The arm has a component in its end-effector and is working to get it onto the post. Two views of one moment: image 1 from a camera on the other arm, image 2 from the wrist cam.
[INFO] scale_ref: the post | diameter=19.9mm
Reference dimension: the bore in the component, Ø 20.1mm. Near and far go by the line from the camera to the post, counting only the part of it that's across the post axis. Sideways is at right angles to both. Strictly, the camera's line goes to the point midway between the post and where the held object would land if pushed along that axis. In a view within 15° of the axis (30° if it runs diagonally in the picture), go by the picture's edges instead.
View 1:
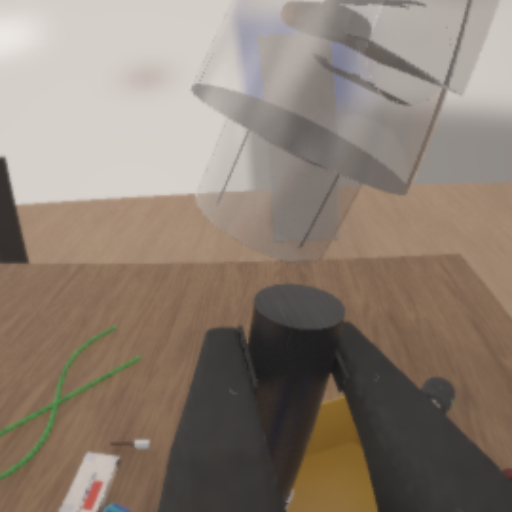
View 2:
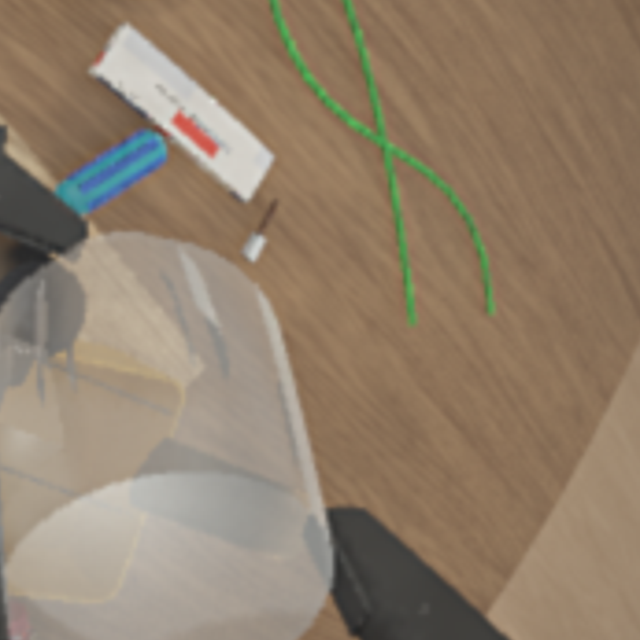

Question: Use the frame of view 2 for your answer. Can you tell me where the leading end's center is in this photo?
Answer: (121, 308)
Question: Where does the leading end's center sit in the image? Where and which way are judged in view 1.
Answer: (261, 221)
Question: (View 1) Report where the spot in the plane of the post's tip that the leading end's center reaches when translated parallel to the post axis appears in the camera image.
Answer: (253, 289)
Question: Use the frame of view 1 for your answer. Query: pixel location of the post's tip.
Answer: (300, 304)
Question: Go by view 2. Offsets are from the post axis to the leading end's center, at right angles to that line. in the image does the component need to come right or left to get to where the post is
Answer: left
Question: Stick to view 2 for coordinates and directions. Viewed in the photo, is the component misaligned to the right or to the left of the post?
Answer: Right
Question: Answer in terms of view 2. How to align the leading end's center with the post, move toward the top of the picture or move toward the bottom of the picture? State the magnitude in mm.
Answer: Down, 5 mm
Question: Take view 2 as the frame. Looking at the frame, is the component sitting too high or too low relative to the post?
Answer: Too high
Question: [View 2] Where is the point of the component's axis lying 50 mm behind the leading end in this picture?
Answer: (155, 509)
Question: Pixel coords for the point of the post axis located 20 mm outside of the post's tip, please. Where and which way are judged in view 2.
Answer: (73, 348)
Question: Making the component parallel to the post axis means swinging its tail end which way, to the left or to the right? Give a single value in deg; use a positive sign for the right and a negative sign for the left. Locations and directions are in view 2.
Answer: 16
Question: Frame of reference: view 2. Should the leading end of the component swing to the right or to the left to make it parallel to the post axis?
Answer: Left
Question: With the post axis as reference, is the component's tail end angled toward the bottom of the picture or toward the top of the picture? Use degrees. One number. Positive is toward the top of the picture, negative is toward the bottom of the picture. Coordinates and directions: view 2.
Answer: -13
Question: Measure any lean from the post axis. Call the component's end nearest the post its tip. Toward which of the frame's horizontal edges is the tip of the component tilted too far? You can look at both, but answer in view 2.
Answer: Toward the top edge
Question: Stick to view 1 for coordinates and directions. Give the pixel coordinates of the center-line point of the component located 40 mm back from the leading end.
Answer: (342, 40)
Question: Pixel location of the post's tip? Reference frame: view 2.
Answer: (37, 311)
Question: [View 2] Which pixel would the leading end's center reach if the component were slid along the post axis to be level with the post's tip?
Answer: (89, 283)
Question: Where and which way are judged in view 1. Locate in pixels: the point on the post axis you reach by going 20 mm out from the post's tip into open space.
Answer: (313, 212)
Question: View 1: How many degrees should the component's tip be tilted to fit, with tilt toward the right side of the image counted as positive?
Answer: 20°
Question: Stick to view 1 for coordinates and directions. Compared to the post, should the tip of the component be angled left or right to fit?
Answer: Right.
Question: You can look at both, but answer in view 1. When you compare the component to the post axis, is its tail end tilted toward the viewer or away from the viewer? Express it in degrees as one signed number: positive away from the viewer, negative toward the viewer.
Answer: -3
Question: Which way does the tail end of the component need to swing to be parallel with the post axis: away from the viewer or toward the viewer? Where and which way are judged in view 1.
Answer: Away
